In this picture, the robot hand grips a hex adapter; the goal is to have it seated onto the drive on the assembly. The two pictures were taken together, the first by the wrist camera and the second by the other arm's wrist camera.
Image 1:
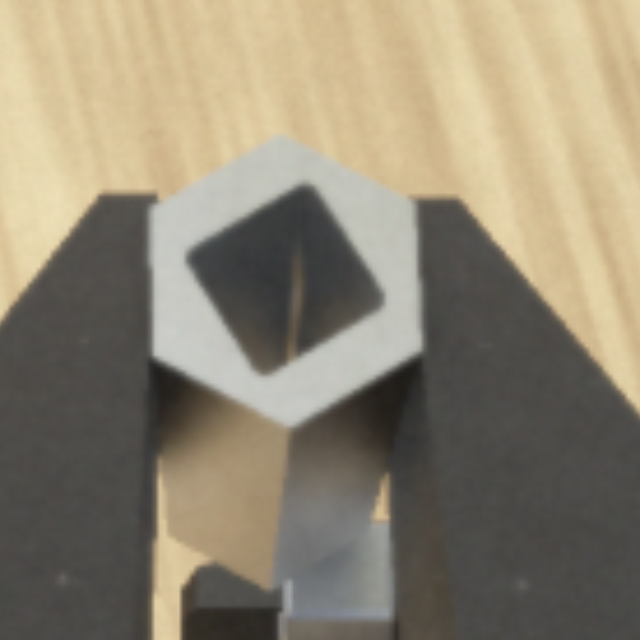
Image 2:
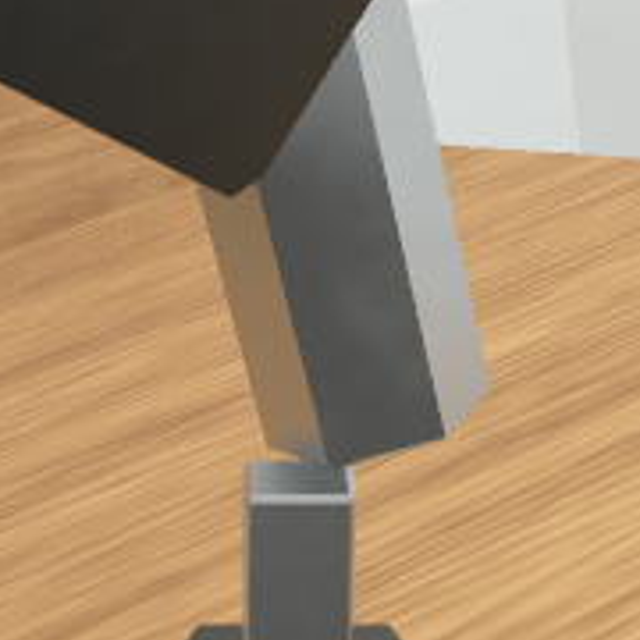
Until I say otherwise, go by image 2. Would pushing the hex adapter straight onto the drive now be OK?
Not yet. Swing the hex adapter's rear end 15° right, pivoting on its leading end. Twist it 32° clockwise, as seen from its rear end. Move the hex adapter 5 mm left and 4 mm closer to the camera. Then push it straight on.
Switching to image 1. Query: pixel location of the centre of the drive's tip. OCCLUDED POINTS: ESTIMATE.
(339, 565)
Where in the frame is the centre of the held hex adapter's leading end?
(266, 477)
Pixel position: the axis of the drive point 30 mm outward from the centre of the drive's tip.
(359, 303)
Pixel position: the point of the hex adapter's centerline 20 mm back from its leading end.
(274, 395)
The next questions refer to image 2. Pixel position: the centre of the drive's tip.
(299, 476)
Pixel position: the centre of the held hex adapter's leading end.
(379, 422)
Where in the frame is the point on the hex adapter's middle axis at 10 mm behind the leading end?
(339, 260)
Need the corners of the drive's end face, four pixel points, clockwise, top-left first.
(251, 460), (345, 460), (348, 494), (251, 493)
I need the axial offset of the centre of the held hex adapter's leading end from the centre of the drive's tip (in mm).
2
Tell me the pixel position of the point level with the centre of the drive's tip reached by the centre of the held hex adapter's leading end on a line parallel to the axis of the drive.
(378, 451)
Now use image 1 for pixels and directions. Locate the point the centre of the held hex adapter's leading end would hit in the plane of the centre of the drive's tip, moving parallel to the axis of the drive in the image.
(266, 491)
